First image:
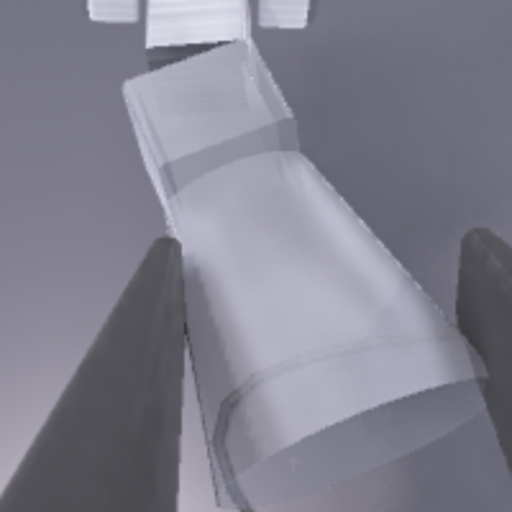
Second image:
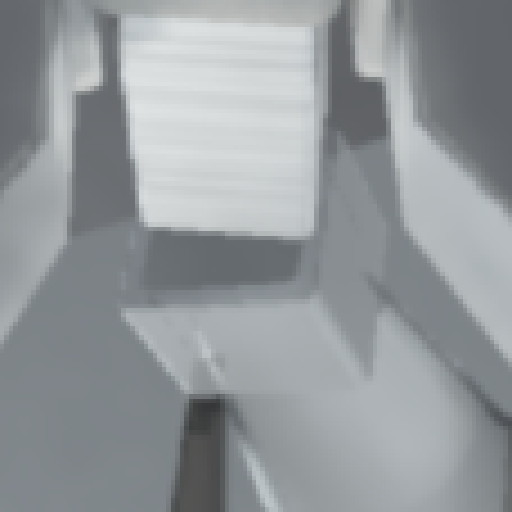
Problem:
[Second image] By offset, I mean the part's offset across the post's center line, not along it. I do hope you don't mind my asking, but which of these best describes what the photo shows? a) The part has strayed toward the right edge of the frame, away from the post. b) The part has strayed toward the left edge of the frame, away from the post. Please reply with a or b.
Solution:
b
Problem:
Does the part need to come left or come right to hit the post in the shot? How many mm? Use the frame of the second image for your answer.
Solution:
Right, 0.9 mm
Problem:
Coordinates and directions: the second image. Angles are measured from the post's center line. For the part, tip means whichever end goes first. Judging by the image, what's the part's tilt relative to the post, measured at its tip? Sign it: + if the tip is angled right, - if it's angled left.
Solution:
-19°
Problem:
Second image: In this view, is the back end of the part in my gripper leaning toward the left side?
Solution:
No
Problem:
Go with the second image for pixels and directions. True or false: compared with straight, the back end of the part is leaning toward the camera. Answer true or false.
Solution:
true
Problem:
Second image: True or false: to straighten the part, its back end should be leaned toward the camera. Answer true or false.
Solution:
false
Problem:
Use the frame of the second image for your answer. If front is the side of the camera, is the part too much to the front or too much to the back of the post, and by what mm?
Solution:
Too much to the front, 1.4 mm.
